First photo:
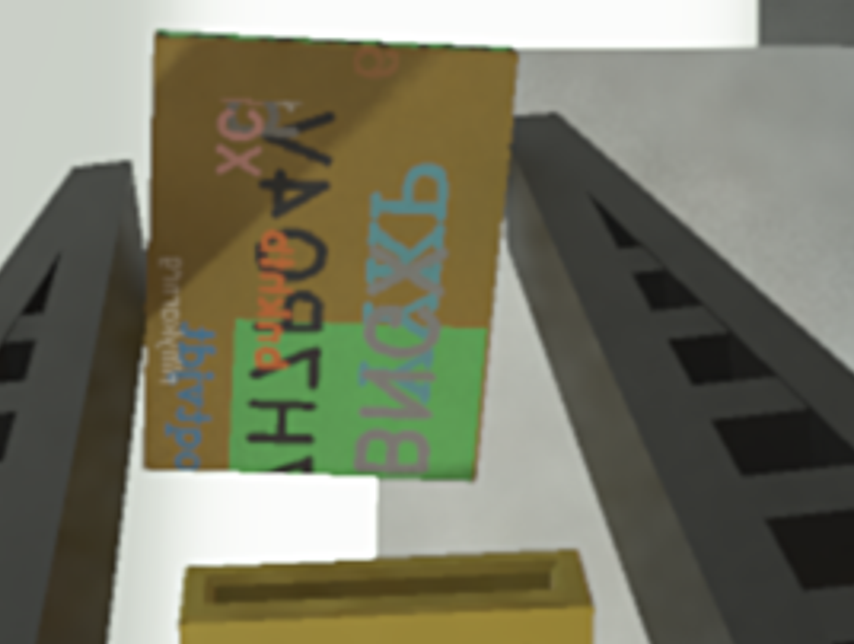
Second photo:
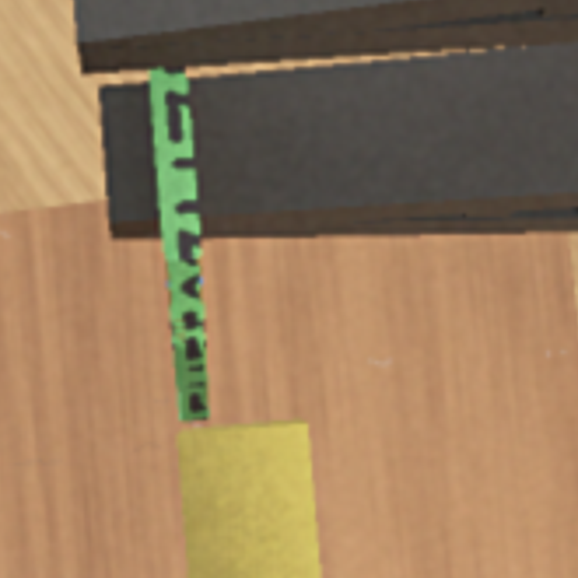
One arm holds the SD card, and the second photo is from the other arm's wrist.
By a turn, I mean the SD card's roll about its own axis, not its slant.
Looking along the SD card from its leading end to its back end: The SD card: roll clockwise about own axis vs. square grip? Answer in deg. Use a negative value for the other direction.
0.0
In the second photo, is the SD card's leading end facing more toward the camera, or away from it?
toward
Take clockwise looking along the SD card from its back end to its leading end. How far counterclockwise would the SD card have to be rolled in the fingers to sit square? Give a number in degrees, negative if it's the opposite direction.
0.0
